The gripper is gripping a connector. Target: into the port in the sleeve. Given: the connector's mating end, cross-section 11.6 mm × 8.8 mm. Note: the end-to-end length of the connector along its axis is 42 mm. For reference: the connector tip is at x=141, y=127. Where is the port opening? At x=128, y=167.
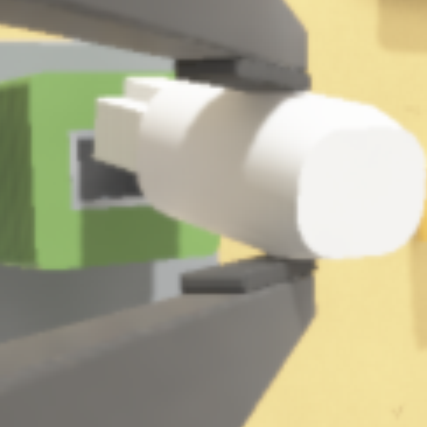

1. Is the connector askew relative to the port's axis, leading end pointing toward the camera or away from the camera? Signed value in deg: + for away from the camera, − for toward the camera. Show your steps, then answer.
Leading end at x=141, y=127
30 mm back along its center line: x=289, y=170
If it were straight, that would be at x=271, y=113
The difference has a component of 16.9 px away from the camera
At about 9.15 px/mm, that's 16.9 / 9.15 = 1.8 mm
Its rear end leans asin(1.8 / 30) = 3° that way, so its leading end points toward the camera
Answer: -3
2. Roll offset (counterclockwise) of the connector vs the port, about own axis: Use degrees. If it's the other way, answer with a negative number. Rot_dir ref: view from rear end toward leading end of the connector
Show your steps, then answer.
Across its leading end, its midline runs from x=139, y=165 to x=143, y=88
Matched to the port, that would run from x=139, y=165 to x=142, y=88
So it's rolled about 1° clockwise
Answer: -1
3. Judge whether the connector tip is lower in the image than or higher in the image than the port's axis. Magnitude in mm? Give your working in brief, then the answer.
Leading end at x=141, y=127, port at x=128, y=167
Gap along the axis ≈ 2.3 mm
Pushed straight in, it lands at x=132, y=128
Its miss has a component of 38.9 px up in the image
Scale that way ≈ 8.76 px/mm
Offset = 38.9 / 8.76 = 4.4 mm
Answer: 4.4 mm higher
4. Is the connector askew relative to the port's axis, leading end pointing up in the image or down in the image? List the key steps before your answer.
Leading end at x=141, y=127
30 mm back along its center line: x=289, y=170
If it were straight, that would be at x=271, y=113
The difference has a component of 58.6 px down in the image
At about 10.45 px/mm, that's 58.6 / 10.45 = 5.6 mm
Its rear end leans asin(5.6 / 30) = 11° that way, so its leading end points up in the image
Answer: up
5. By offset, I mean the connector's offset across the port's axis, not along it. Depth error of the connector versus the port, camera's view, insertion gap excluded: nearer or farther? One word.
farther
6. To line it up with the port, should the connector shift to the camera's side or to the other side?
the camera's side
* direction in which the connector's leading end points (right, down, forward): [-0.63, -0.14, 0.76]
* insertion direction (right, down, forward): [-0.58, 0.04, 0.81]
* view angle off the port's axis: 23°
